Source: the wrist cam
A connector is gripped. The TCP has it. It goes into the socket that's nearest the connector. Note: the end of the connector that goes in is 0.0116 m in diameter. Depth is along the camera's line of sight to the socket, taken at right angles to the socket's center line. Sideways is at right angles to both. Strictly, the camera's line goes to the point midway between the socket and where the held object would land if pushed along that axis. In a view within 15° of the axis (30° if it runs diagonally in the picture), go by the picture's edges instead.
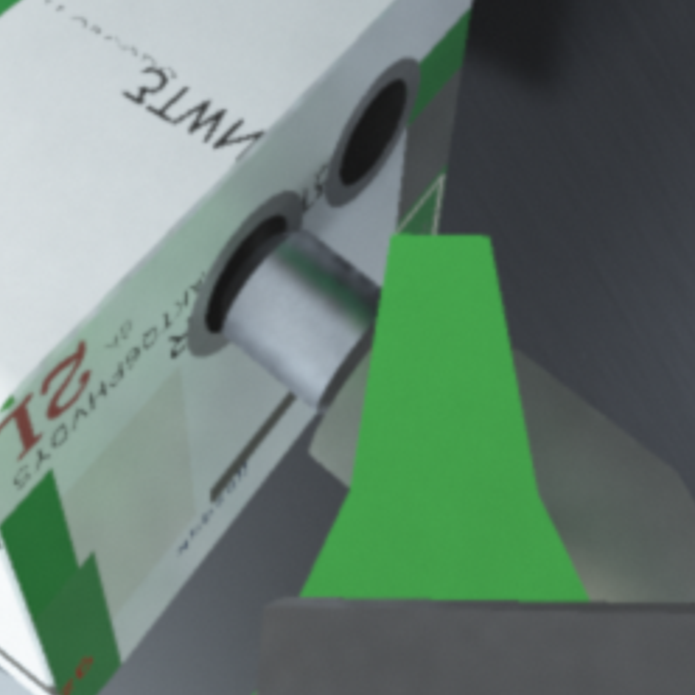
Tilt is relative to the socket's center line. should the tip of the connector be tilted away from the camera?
yes
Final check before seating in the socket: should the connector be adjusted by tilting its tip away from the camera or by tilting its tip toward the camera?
It should be adjusted by tilting its tip 5° away from the camera.
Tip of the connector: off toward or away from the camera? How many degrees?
Toward, 5°
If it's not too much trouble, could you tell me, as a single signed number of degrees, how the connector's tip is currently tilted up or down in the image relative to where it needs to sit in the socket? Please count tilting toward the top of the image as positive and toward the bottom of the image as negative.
+6°
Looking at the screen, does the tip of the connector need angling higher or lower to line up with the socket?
Lower
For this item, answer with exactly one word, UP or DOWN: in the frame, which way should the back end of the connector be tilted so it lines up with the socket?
UP
